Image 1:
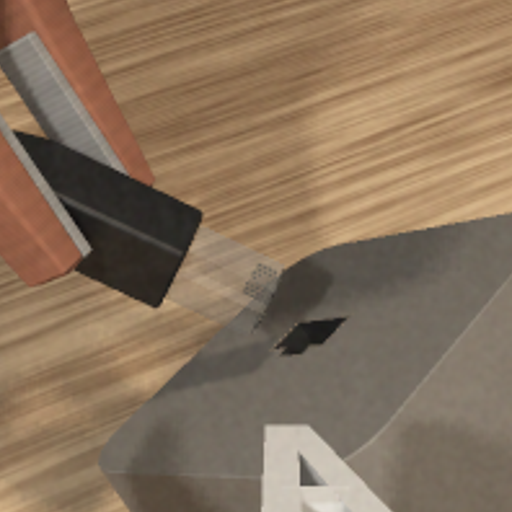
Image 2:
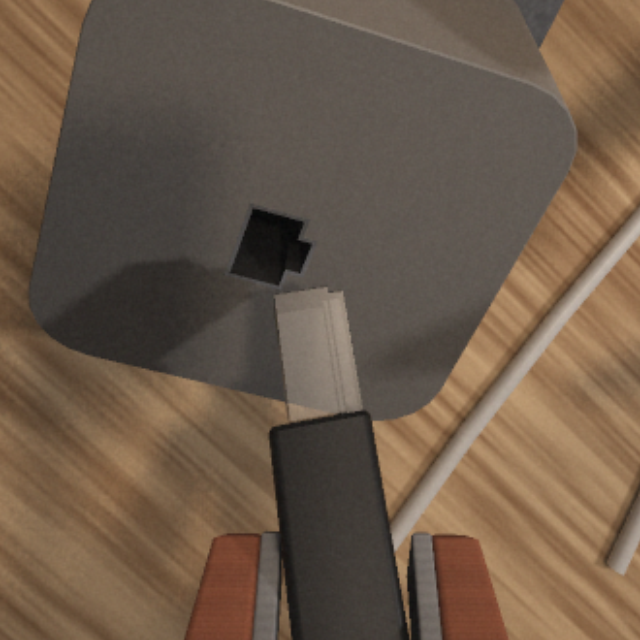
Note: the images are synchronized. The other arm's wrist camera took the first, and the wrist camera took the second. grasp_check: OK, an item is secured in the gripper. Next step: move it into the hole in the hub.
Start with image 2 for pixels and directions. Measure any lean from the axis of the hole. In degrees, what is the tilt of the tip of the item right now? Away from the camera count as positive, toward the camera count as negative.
-32°
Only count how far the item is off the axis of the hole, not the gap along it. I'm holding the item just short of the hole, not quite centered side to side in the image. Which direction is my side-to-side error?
Rightward.
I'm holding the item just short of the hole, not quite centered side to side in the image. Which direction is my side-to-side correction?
Leftward.
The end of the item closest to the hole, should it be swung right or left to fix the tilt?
It should be swung right.
